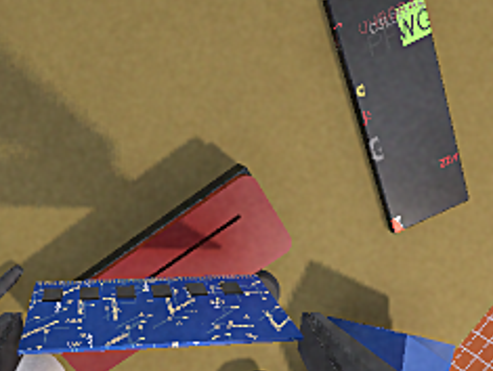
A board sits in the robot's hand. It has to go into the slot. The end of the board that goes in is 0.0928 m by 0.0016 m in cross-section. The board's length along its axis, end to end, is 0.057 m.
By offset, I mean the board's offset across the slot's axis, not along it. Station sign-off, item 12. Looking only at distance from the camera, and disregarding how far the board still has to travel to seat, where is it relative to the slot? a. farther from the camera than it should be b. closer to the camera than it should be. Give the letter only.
b
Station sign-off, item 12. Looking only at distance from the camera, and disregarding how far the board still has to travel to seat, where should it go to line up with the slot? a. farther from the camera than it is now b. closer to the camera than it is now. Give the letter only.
a
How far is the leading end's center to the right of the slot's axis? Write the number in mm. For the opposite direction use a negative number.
-3.1
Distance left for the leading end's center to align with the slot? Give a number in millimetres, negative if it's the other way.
-3.1
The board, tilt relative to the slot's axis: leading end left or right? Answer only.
left
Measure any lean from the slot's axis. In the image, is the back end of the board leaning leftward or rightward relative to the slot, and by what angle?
Rightward, 3°
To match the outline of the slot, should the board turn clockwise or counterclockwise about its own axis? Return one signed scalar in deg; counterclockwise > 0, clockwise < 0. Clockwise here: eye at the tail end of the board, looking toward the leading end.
35
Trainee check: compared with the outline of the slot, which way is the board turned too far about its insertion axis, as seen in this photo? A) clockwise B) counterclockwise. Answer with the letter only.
A
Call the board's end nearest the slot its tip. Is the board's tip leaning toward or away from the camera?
It's leaning toward the camera.
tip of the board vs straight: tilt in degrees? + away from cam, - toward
-5°
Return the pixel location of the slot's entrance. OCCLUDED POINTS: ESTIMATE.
[155, 274]
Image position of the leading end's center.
[148, 279]
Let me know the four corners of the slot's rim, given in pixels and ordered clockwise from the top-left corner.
[77, 325], [235, 216], [237, 220], [79, 328]
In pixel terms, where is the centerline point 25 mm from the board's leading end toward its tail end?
[154, 304]
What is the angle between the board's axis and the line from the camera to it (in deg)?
23°
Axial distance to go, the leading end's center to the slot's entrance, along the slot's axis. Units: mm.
Unclear at this size: probably 4 to 29 mm. A closer look would settle it.
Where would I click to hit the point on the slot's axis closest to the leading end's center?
[157, 288]
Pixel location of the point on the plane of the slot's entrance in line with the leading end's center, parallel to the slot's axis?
[147, 266]
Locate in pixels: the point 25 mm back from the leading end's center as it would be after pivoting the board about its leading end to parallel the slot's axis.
[150, 299]
